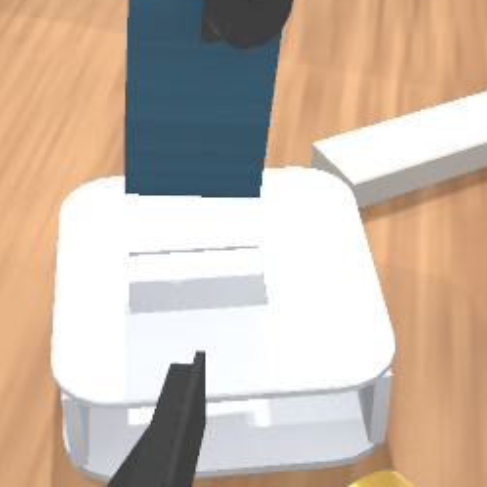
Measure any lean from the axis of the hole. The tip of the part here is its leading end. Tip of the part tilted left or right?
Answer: Left
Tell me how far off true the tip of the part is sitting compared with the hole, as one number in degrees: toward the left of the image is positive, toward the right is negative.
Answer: 6°
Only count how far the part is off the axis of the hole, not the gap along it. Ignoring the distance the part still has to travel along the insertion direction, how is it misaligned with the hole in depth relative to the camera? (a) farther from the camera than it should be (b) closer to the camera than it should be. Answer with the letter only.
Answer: a
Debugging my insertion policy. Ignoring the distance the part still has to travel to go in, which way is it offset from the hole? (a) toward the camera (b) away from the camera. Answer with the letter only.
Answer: b
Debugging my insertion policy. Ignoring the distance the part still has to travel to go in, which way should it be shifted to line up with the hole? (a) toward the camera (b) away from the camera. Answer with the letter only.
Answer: a
